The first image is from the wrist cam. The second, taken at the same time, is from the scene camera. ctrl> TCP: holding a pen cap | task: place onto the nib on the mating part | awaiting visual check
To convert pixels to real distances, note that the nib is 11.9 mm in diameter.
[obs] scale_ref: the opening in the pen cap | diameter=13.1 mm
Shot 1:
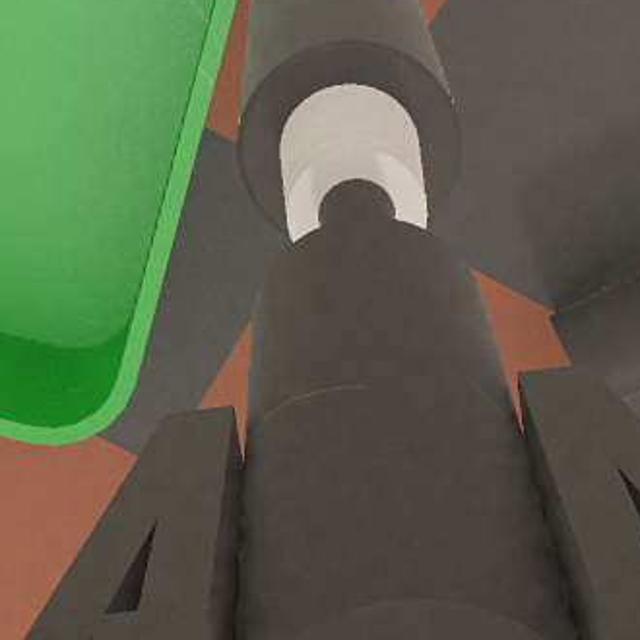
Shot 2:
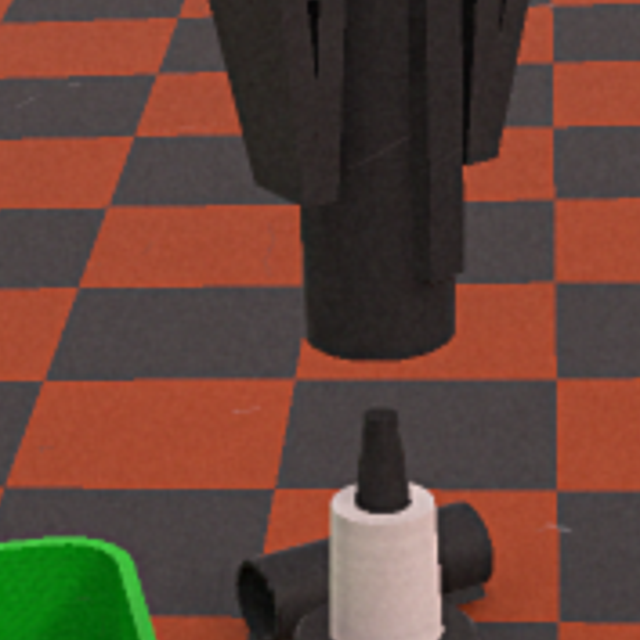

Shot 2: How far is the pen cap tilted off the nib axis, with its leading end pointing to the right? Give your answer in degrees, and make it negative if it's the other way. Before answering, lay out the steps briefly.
Leading end at (379,334)
30 mm back along its center line: (372,56)
If it were straight, that would be at (373,56)
The difference has a component of 0.7 px to the left
At about 10.28 px/mm, that's 0.7 / 10.28 = 0.1 mm
Its back end leans asin(0.1 / 30) = 0° that way
Answer: 0

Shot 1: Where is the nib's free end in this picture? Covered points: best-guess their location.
(362,267)

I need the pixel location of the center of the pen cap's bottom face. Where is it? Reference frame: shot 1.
(368,325)

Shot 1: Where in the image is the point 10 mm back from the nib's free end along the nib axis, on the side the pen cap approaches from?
(369,327)

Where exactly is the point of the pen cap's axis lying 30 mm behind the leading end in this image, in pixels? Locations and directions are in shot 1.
(398,591)

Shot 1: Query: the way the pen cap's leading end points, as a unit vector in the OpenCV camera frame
[0.03, -0.26, 0.96]

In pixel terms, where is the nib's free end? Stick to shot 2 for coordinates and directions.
(380,414)

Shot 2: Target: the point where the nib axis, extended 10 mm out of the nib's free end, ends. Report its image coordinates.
(378,326)

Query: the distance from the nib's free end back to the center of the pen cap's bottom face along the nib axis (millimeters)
9.2 mm

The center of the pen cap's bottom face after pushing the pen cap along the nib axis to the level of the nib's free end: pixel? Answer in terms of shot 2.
(381,415)

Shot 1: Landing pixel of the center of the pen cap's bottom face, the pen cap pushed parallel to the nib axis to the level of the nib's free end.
(362,270)
